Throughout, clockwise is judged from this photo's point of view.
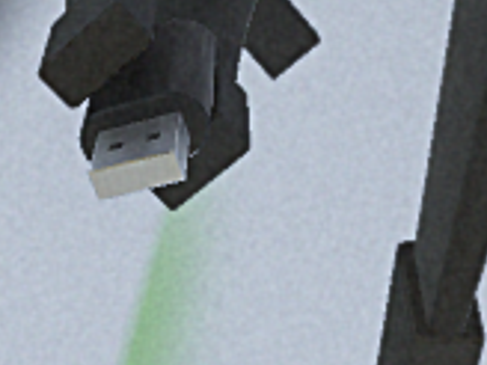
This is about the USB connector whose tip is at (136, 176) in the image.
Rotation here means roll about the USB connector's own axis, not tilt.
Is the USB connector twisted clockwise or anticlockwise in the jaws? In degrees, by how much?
Clockwise, 25 degrees
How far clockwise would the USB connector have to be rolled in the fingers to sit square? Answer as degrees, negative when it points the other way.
-25
